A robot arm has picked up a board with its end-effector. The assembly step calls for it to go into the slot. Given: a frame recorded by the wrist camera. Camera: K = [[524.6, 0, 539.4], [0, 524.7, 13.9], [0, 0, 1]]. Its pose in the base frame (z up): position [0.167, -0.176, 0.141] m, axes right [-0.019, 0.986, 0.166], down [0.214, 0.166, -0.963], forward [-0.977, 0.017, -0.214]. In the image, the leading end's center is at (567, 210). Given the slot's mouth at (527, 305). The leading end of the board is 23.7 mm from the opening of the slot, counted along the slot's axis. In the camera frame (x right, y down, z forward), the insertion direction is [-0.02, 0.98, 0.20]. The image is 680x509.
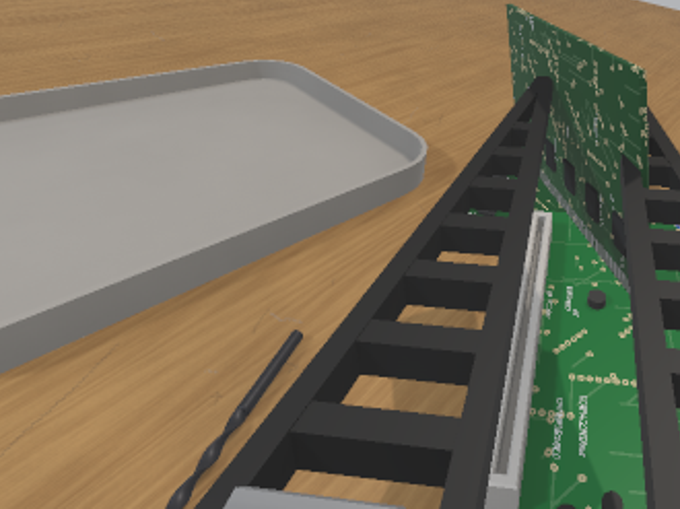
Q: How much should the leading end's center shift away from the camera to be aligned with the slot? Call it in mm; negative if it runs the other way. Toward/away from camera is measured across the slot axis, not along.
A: -9.6
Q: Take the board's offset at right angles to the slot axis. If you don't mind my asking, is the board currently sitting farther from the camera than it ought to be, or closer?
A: farther
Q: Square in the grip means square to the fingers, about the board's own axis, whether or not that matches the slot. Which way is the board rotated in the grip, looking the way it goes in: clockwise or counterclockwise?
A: counterclockwise
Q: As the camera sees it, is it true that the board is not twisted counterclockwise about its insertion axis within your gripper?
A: No
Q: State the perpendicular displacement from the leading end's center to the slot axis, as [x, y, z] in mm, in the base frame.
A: [9.4, -10.4, -1.4]
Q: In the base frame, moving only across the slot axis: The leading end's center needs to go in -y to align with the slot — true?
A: Yes
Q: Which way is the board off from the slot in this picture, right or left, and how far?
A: Right, 10.4 mm
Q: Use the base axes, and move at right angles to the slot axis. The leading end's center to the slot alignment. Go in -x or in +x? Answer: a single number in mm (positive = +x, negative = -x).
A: 9.4
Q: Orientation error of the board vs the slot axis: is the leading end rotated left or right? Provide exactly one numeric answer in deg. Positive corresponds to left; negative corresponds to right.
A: -5
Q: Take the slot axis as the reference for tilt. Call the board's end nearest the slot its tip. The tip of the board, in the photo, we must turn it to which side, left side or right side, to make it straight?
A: left
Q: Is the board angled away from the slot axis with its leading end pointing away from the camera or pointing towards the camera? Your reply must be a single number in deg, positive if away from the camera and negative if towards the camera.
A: 0
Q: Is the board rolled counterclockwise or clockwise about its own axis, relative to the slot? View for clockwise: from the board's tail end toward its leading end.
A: Counterclockwise
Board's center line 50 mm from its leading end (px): (556, 40)
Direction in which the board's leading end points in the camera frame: [0.06, 0.98, 0.20]
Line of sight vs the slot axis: 49°
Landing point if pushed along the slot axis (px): (564, 282)
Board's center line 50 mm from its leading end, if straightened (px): (573, 40)
